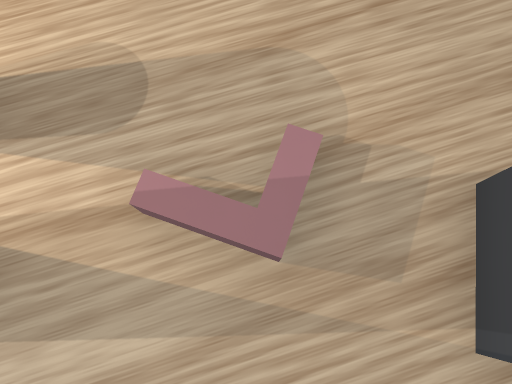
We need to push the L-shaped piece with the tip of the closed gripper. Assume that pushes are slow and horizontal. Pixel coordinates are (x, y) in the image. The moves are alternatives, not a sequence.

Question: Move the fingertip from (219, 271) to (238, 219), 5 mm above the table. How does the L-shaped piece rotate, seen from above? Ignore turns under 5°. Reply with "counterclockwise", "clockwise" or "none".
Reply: none

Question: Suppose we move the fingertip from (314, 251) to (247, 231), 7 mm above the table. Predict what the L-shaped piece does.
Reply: It slides, and turns clockwise by about 25° (seen from above).

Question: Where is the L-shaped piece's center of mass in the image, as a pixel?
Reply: (242, 202)
